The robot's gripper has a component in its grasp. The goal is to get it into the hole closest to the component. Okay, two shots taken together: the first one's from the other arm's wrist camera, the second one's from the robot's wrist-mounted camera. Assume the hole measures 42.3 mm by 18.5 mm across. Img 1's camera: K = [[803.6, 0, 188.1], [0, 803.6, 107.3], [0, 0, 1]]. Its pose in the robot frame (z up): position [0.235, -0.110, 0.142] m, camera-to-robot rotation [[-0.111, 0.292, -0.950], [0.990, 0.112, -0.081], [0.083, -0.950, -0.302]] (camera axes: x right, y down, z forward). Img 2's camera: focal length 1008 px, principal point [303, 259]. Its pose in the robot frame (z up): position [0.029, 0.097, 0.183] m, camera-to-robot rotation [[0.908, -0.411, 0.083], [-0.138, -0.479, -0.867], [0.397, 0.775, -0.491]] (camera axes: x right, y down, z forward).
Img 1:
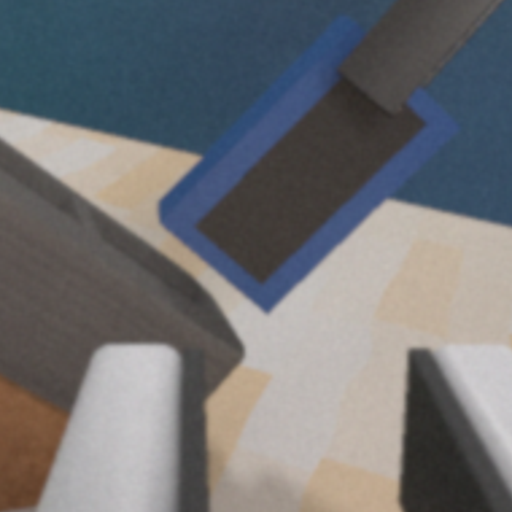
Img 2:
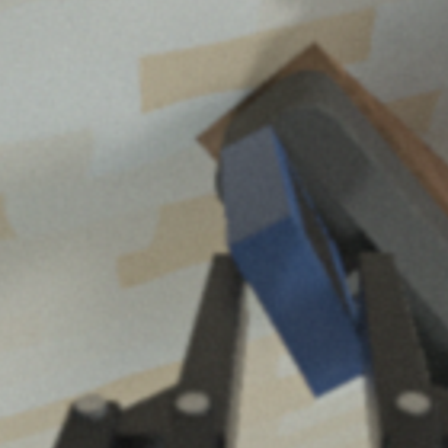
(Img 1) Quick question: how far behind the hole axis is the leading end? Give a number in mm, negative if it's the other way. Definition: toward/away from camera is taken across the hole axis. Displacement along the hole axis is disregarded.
5.8
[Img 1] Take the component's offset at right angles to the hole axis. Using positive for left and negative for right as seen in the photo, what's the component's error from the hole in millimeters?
-9.2 mm
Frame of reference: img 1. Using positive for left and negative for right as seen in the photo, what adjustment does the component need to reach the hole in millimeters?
+9.2 mm
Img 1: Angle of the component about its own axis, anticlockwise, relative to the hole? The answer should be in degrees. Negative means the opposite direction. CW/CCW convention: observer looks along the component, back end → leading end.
-13
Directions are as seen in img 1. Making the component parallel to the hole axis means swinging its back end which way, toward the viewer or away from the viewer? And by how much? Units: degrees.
Away, 6°
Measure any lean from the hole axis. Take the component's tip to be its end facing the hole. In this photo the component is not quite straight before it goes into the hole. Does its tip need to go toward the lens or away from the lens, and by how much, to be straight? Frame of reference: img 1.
Toward the lens, 6°
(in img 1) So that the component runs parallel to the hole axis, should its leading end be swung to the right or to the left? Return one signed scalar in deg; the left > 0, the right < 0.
-3
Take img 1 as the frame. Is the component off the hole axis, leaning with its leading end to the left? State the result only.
Yes
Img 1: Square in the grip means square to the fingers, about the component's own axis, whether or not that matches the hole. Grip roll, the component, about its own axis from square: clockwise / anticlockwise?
Anticlockwise
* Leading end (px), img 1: [211, 258]
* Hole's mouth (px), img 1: [156, 265]
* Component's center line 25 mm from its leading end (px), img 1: [280, 189]
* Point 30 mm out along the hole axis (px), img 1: [235, 175]
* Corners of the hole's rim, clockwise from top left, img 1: [86, 204], [202, 287], [225, 324], [101, 238]
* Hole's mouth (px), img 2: [306, 216]
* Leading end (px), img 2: [279, 200]
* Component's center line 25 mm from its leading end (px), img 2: [287, 235]
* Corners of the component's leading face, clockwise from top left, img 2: [221, 150], [269, 124], [335, 249], [289, 272]
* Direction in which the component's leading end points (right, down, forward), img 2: [-0.09, -0.37, 0.92]
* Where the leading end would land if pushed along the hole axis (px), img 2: [280, 186]
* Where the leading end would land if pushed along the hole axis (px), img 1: [186, 286]
